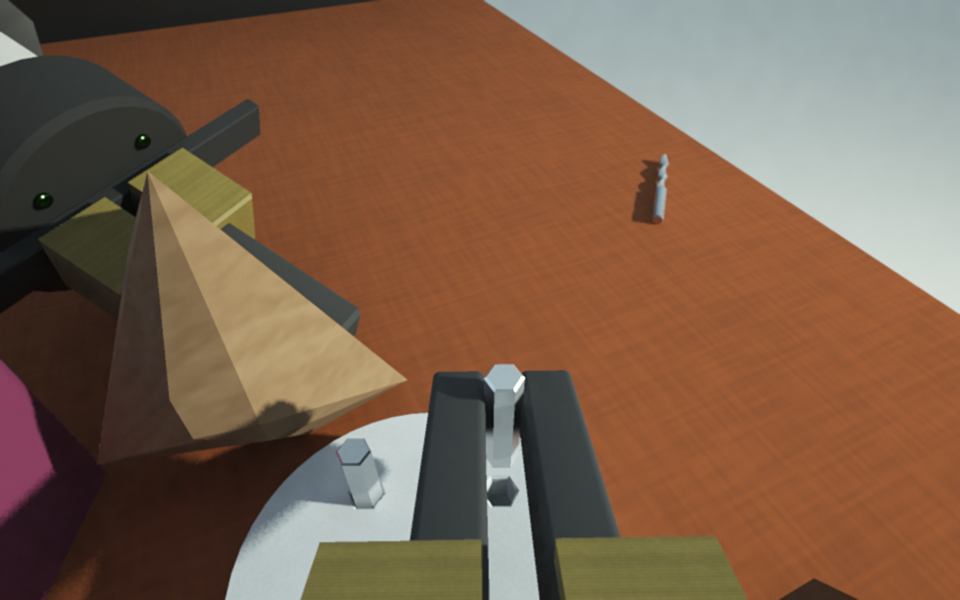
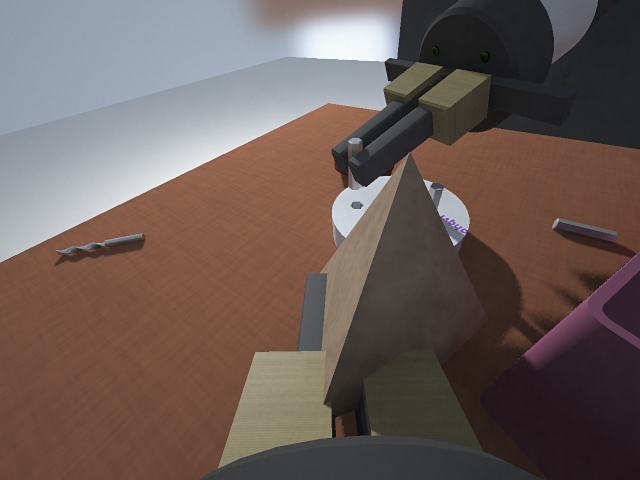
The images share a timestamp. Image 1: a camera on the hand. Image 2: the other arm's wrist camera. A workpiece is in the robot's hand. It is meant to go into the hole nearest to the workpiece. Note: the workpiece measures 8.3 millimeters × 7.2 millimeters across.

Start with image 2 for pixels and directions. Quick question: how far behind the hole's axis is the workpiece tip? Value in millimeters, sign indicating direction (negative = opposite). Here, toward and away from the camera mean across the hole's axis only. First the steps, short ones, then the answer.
Image 2: tip at (355, 187), hole at (357, 205)
Image 1: tip at (501, 455), hole at (500, 491)
Let g be the gap along the axis, d the offset away from image 2's camera, and s the offset to the right in image 2
s ≈ -1.3 mm
In image 2 it looks 11.5 mm out along the axis: 0.81 g + 0.59 d = 11.5
In image 1 it looks -0.2 mm across the axis (right is positive): 0.87 d - 0.5 s = -0.2
Solving: g = 14.9 mm, d = -1.0 mm
=> -1.0
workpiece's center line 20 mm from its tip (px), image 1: (503, 407)
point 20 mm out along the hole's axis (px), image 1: (502, 450)
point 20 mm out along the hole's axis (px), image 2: (357, 179)
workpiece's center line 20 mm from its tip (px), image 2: (355, 158)
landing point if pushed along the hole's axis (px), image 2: (355, 206)
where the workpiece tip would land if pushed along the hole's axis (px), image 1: (499, 485)
